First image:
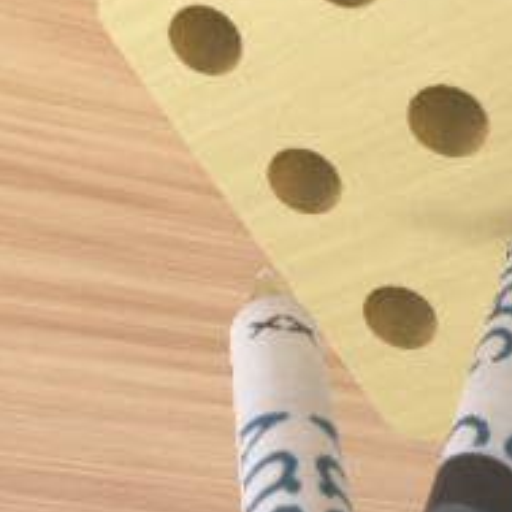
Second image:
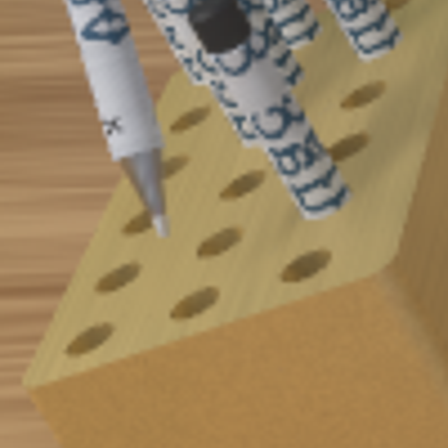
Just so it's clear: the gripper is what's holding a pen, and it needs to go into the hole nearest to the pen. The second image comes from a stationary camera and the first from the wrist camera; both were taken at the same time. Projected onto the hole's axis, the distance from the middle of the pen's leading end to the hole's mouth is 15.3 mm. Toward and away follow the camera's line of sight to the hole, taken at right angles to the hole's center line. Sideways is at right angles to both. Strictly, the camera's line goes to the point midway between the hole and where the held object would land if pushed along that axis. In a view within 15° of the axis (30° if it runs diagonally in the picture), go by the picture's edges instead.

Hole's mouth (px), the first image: (304, 181)
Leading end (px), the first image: (265, 271)
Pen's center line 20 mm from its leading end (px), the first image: (276, 353)
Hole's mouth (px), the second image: (195, 303)
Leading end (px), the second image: (165, 237)
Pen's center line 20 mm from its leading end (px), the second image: (134, 135)
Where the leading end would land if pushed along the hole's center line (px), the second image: (205, 304)
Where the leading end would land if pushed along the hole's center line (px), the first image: (304, 201)
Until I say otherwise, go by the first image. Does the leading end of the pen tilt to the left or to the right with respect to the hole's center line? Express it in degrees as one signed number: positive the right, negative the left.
-16
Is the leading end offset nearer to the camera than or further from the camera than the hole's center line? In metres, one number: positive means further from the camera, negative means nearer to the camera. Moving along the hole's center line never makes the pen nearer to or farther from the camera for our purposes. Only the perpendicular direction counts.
+0.0030
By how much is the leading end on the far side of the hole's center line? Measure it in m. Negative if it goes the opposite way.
+0.0030
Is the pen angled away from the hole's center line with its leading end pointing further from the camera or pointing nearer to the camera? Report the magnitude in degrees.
22° further
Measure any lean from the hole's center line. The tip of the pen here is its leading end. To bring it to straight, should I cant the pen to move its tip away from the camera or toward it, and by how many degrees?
Tip toward the camera, 22°
